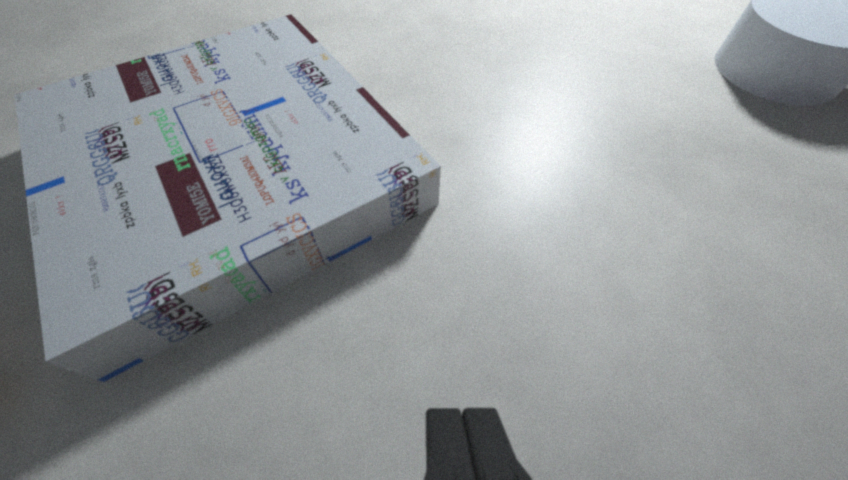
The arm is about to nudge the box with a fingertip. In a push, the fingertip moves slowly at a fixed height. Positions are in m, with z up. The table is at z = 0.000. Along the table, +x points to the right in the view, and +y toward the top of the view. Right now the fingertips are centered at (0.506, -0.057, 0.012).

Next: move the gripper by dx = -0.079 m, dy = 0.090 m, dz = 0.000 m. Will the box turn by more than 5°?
No.

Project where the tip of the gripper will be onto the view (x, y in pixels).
(246, 179)

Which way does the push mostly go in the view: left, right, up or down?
up
